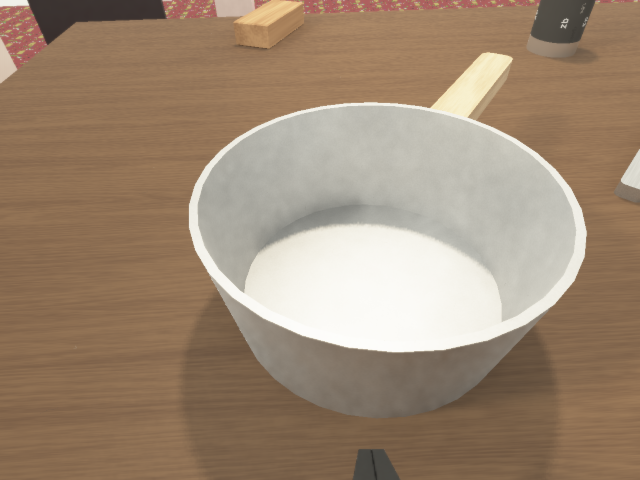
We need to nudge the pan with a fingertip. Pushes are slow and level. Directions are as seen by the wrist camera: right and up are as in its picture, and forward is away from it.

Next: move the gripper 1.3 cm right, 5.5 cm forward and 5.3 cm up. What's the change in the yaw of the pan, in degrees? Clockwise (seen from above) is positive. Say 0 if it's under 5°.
0
